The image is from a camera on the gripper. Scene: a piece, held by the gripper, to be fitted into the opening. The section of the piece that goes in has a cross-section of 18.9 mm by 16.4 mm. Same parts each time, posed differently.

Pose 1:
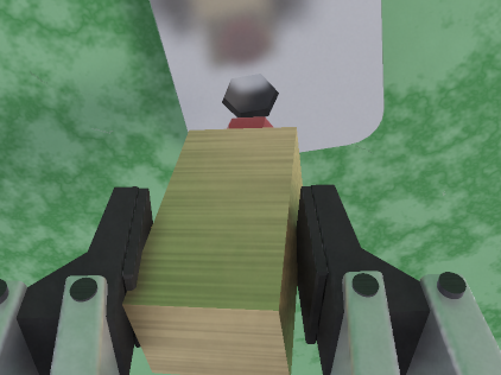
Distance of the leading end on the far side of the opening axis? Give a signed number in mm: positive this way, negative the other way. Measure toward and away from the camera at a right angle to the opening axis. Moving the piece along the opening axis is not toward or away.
-4.1
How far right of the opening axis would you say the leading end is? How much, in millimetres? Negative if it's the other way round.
-0.3
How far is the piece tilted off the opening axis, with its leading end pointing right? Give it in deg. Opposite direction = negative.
10
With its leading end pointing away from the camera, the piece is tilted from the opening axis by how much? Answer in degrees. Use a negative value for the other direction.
-1
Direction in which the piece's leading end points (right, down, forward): [0.15, -0.57, 0.81]

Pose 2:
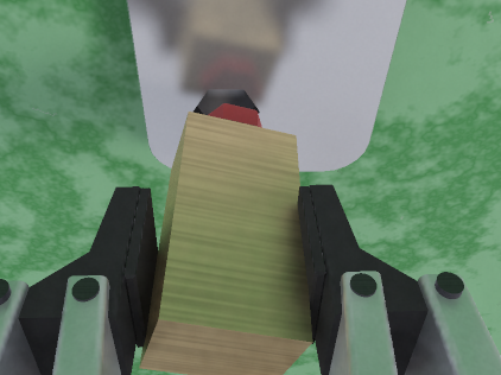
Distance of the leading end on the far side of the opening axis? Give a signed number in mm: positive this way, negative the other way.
-1.3
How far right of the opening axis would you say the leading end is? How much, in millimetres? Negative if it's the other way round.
1.8
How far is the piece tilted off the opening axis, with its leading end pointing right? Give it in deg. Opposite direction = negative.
3
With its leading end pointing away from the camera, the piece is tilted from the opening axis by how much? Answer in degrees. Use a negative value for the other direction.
-1
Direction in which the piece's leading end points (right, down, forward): [0.02, -0.69, 0.73]

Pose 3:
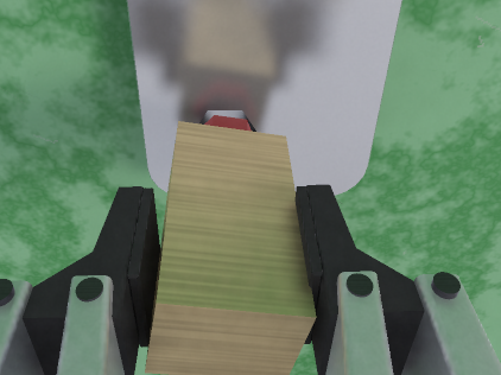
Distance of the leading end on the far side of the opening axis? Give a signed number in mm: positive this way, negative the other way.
-2.2
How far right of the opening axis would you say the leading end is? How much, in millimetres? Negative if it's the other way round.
0.0
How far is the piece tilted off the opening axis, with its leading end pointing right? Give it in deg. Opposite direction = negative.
0
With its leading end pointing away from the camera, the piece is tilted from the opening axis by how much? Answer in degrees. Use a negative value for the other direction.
0
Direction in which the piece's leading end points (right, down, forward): [-0.03, -0.58, 0.81]

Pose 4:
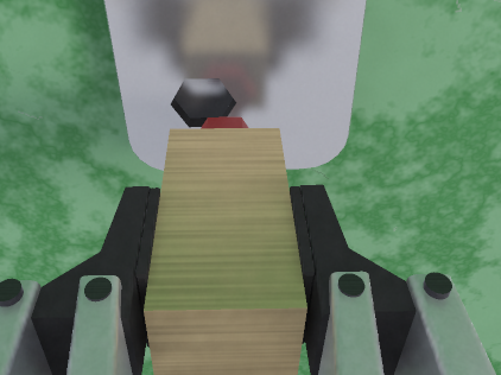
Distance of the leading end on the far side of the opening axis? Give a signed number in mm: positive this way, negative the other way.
4.7
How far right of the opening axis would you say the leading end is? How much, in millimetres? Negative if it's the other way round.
6.7
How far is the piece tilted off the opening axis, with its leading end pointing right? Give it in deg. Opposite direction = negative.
-1
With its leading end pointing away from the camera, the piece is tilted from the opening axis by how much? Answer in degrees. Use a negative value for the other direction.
0
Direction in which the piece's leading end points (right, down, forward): [-0.03, -0.58, 0.82]

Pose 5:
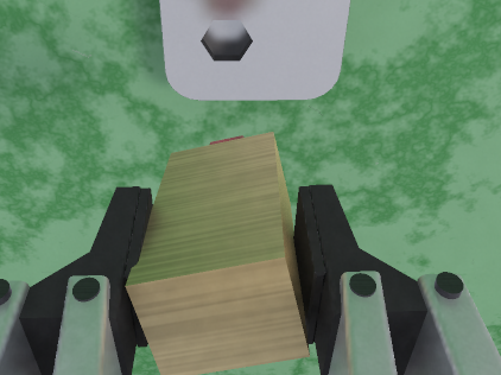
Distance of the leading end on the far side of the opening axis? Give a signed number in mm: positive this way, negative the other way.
10.3
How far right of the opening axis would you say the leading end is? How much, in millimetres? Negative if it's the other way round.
1.3
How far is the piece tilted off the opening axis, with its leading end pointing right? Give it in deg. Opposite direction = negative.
3
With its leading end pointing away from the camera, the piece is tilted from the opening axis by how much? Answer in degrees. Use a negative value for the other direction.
13
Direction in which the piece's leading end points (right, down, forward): [0.02, -0.38, 0.93]

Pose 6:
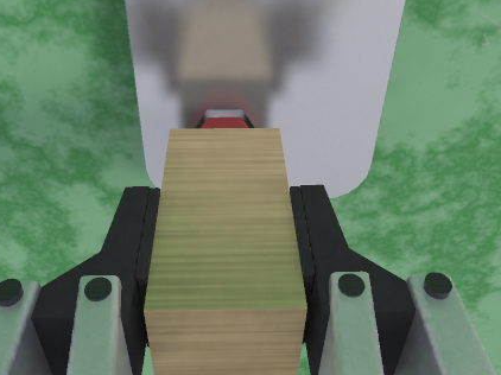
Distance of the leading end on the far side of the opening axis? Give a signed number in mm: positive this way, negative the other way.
0.0
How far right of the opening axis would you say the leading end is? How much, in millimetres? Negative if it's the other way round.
0.0
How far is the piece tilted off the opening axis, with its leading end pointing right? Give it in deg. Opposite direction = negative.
0
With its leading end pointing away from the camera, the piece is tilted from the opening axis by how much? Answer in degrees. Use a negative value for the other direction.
0
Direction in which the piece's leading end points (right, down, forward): [-0.03, -0.58, 0.82]

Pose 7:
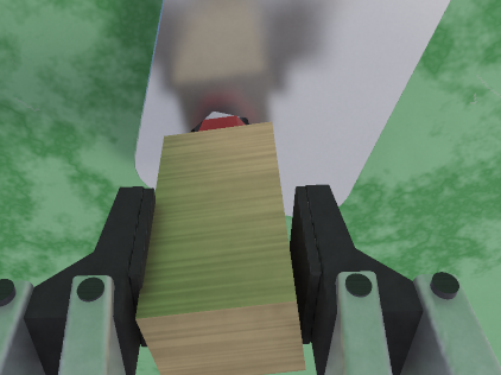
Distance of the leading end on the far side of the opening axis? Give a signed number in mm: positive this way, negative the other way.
-1.7
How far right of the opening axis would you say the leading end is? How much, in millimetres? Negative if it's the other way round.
0.4
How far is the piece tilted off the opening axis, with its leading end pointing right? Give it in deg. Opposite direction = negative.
0
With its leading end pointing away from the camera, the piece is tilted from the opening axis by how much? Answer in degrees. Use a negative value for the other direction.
0
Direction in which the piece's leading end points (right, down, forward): [-0.03, -0.58, 0.82]

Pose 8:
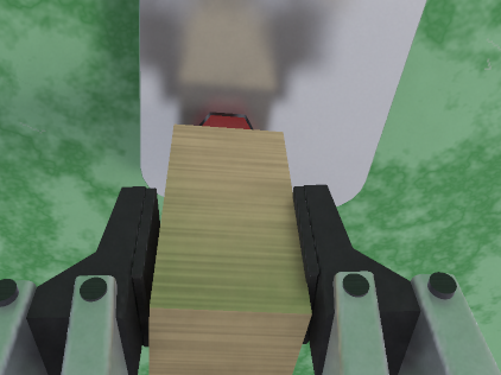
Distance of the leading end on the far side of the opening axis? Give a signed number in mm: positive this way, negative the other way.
0.1
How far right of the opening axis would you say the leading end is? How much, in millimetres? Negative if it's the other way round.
-0.1
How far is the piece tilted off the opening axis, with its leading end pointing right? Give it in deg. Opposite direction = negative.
0
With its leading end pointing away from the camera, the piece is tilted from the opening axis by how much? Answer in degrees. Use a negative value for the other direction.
0
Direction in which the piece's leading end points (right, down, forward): [-0.03, -0.58, 0.81]
